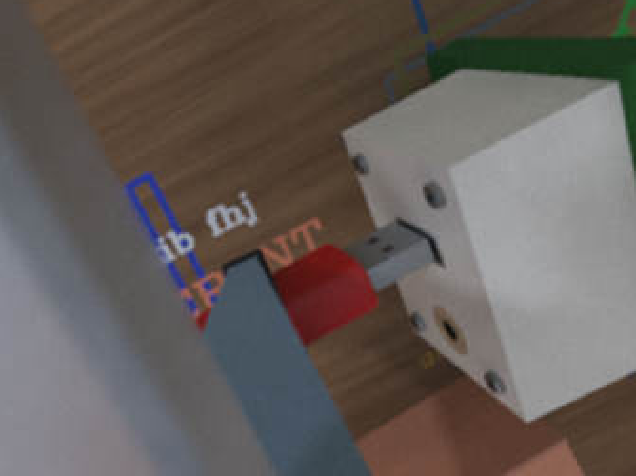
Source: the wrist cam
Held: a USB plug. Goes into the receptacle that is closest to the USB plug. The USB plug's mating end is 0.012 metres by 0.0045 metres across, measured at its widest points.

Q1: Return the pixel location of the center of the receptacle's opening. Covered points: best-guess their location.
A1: (419, 240)
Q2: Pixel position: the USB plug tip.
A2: (413, 239)
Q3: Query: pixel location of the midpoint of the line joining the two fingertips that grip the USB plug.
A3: (263, 303)
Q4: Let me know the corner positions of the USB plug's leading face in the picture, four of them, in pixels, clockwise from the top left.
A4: (392, 220), (428, 237), (436, 260), (400, 240)
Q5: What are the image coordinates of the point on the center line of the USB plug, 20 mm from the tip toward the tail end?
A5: (313, 294)
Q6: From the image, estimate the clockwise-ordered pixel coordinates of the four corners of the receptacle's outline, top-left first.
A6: (397, 218), (434, 238), (443, 264), (405, 242)
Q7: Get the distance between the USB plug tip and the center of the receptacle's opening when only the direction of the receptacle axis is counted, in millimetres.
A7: 0 mm
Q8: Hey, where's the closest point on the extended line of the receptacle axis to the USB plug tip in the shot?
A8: (417, 241)
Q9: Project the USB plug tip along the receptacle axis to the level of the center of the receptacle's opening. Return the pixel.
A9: (415, 238)
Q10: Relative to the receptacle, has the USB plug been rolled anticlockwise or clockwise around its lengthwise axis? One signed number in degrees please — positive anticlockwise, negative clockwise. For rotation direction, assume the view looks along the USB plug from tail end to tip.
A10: 0
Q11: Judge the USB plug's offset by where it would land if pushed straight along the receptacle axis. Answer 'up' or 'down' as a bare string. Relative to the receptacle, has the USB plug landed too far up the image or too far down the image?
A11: up
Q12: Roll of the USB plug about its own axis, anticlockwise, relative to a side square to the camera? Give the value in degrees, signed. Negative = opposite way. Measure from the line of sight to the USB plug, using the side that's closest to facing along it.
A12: -29
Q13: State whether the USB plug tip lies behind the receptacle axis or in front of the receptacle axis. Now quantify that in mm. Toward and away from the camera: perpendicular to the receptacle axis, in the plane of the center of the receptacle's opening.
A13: Behind, 1 mm
